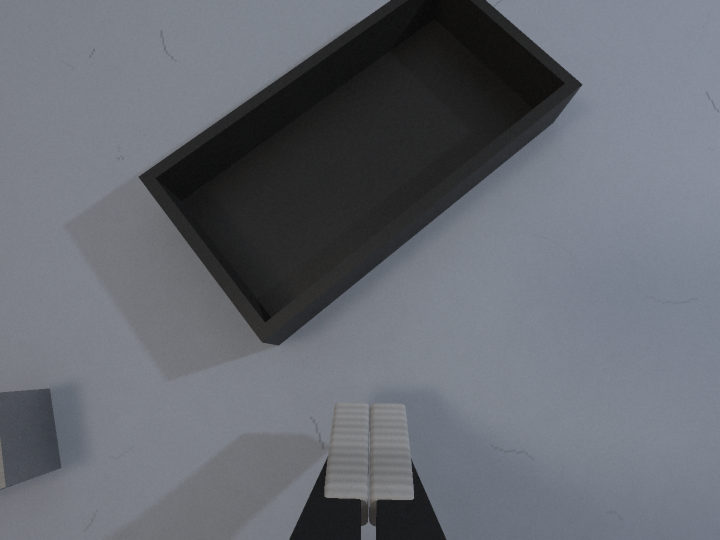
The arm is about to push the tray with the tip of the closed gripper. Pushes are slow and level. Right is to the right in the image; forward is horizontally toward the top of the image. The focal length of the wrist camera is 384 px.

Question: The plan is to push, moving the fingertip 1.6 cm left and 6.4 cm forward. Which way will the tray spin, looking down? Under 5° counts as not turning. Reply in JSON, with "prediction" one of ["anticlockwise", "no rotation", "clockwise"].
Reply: {"prediction": "clockwise"}
